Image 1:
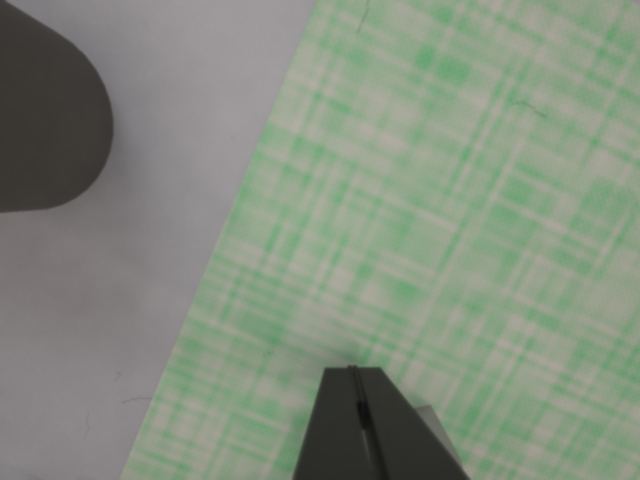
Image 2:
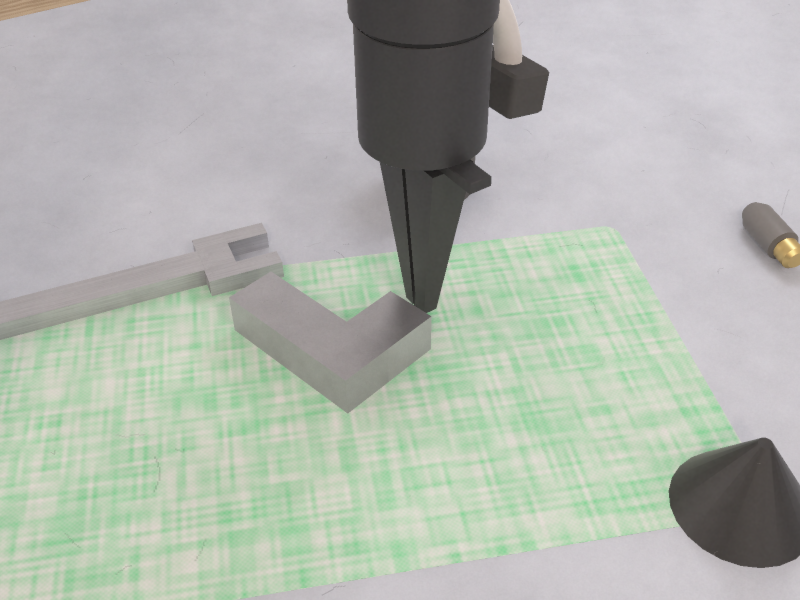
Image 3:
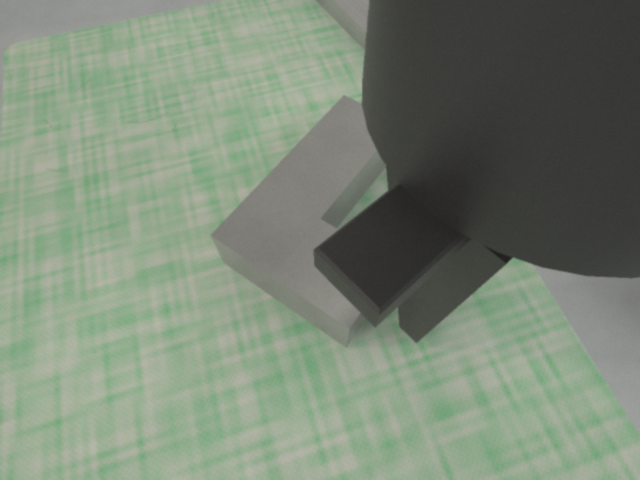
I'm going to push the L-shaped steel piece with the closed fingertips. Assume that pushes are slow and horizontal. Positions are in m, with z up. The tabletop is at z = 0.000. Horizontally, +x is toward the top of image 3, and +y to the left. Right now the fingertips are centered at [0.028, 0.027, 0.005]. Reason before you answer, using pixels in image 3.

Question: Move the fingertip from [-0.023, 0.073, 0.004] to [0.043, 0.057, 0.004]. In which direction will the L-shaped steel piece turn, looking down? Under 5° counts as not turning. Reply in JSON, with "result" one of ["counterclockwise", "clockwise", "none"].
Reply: Center of mass: [318, 214]
Path: [297, 475] to [341, 286]
Looking along the push, its line passes 0.016 m right of the center of mass.
Pushing on the right turns it counterclockwise.
Answer: {"result": "counterclockwise"}
